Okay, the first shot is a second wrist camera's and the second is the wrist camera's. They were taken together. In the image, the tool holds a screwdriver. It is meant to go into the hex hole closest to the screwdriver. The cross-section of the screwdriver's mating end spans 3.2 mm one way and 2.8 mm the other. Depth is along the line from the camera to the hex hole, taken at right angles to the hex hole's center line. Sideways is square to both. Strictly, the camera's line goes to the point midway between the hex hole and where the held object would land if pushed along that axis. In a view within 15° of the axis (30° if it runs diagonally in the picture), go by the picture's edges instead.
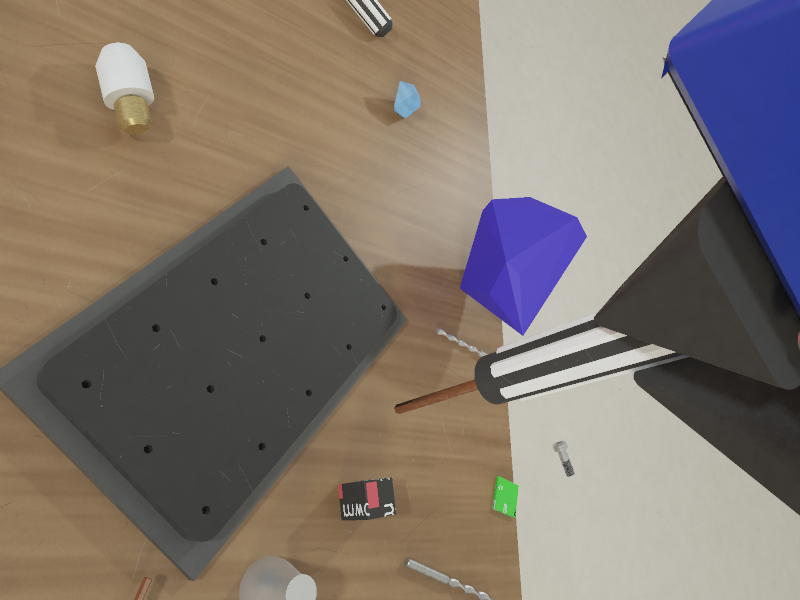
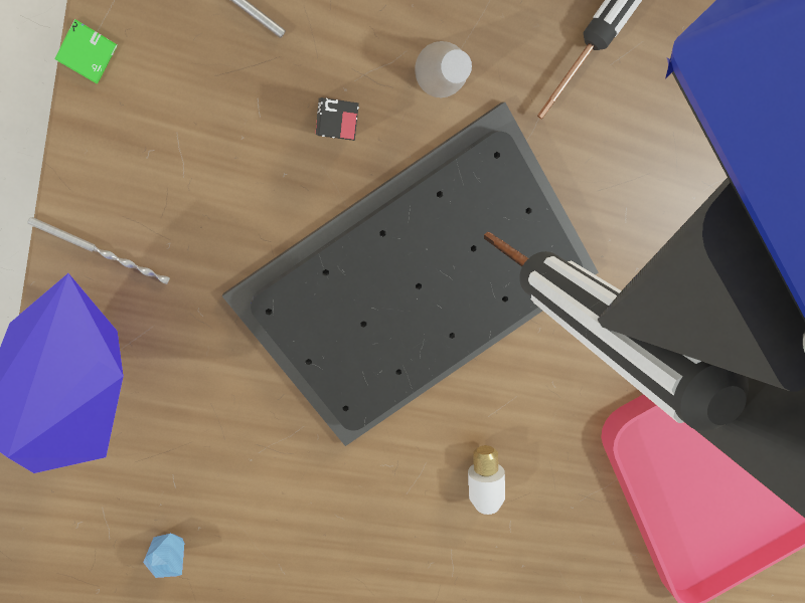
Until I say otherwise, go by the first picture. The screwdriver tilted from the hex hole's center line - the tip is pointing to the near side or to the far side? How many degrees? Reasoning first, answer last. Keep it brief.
Tip at [397, 409]
50 mm back along its center line: [508, 374]
If it were straight, that would be at [515, 383]
The difference has a component of 4.6 px to the near side
At about 2.39 px/mm, that's 4.6 / 2.39 = 1.9 mm
Its back end leans asin(1.9 / 50) = 2° that way, so its tip points to the far side
Final answer: 2° to the far side
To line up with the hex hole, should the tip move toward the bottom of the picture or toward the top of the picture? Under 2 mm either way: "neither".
down
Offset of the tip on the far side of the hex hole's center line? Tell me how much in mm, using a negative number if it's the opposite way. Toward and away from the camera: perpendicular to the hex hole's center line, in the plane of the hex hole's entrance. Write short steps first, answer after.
The first picture: tip at [397, 409], hex hole at [261, 446]
The second picture: tip at [487, 236], hex hole at [439, 194]
Let g be the gap along the axis, d the offset away from the first picture's camera, and s the offset downward in the first picture
s ≈ -2.9 mm
In the first picture it looks 44.0 mm out along the axis: 0.46 g + 0.89 d + 0.01 s = 44.0
In the second picture it looks 21.6 mm out along the axis: 0.28 g - 0.85 d - 0.44 s = 21.6
Solving: g = 86.7 mm, d = 4.7 mm
Final answer: 4.7
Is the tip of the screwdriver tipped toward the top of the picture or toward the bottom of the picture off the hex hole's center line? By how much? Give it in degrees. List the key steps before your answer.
Tip at [397, 409]
50 mm back along its center line: [508, 374]
If it were straight, that would be at [515, 383]
The difference has a component of 9.8 px toward the top of the picture
At about 3.82 px/mm, that's 9.8 / 3.82 = 2.6 mm
Its back end leans asin(2.6 / 50) = 3° that way, so its tip points toward the bottom of the picture
Final answer: 3° down
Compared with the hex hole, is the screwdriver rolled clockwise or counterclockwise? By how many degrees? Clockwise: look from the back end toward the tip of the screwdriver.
Unclear from this view: probably between 10° clockwise and 23° counterclockwise. A closer look or another angle would help.
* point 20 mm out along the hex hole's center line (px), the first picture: [285, 441]
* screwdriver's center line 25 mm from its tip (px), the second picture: [515, 255]
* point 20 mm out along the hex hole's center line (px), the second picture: [450, 200]
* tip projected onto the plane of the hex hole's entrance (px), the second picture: [430, 200]
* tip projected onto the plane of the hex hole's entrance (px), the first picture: [270, 437]
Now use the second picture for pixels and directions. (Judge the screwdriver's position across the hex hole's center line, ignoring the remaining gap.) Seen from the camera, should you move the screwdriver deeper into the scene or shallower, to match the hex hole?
Deeper
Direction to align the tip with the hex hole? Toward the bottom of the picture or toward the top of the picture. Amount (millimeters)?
4.6 mm up
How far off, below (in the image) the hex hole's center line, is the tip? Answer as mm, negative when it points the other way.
4.6
